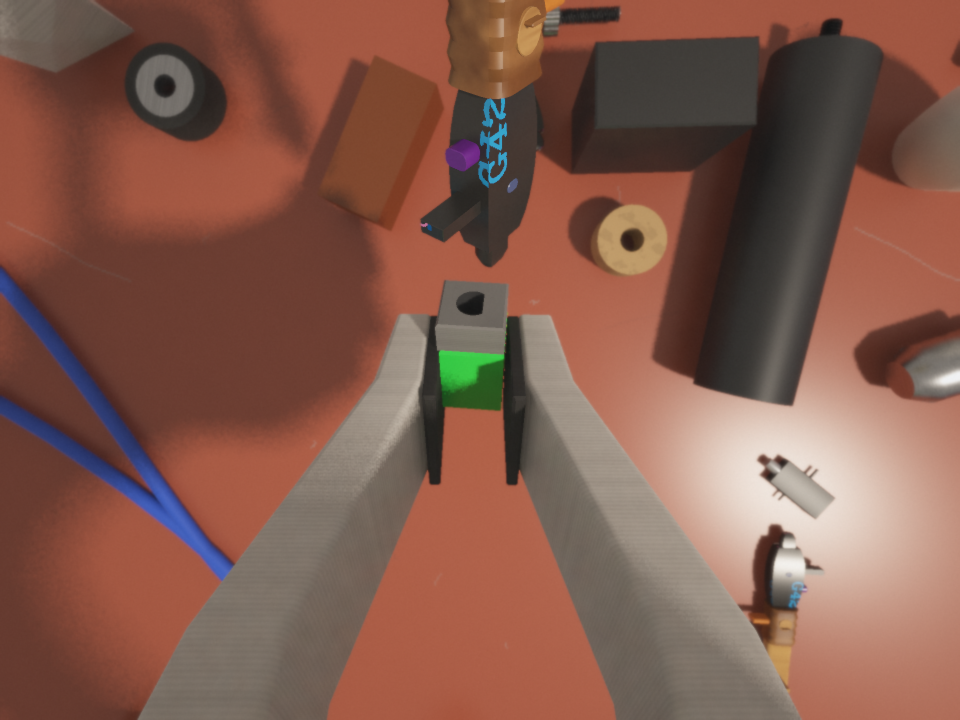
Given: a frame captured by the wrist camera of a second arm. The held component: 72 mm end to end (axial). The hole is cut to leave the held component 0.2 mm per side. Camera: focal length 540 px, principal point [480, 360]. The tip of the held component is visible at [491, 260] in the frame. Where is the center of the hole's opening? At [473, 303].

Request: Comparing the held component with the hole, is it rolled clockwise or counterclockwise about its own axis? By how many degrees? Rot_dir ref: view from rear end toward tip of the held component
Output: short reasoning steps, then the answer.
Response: Across its tip, its midline runs from [484, 256] to [499, 263]
Matched to the hole, that would run from [482, 259] to [500, 260]
So it's rolled about 31° clockwise
Answer: clockwise, 31°

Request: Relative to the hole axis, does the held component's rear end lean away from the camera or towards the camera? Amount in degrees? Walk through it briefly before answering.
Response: If it were straight, the held component would be seen about 50° from end-on
It's seen about 50° from end-on
Its rear end leans 50 - 50 = 0°
Answer: 0°

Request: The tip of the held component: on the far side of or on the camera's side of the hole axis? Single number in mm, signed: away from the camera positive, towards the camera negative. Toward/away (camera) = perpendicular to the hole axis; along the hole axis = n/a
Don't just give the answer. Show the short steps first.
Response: Tip at [491, 260], hole at [473, 303]
Gap along the axis ≈ 7.7 mm
Pushed straight in, it lands at [491, 295]
Its miss has a component of 7.4 px away from the camera
Scale that way ≈ 4.17 px/mm
Offset = 7.4 / 4.17 = 1.8 mm
Answer: 1.8
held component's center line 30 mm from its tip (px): [495, 56]
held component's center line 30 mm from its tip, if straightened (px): [495, 56]
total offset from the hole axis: 3.5 mm
